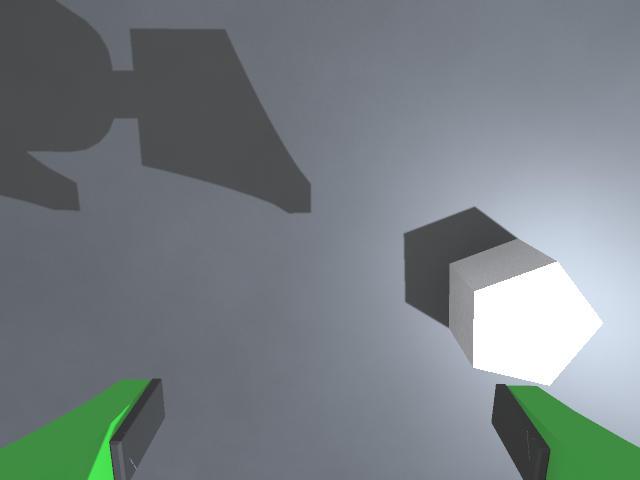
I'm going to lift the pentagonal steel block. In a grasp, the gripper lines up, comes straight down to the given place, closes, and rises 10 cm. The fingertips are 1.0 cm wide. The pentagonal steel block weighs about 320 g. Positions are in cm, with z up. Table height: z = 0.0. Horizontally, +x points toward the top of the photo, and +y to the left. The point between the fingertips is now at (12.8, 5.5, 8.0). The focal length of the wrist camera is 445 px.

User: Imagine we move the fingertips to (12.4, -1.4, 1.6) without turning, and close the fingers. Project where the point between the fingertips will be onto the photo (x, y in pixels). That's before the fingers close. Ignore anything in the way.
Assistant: (514, 308)

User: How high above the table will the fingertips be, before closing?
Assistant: 1.6 cm

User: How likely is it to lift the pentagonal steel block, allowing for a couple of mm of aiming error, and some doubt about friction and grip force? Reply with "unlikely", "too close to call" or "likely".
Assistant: likely

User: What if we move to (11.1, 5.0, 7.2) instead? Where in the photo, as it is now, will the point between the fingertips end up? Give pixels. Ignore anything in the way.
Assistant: (348, 437)

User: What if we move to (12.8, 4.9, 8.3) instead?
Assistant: (354, 407)

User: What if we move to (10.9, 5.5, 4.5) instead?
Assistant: (327, 387)

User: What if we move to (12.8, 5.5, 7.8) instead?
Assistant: (327, 394)
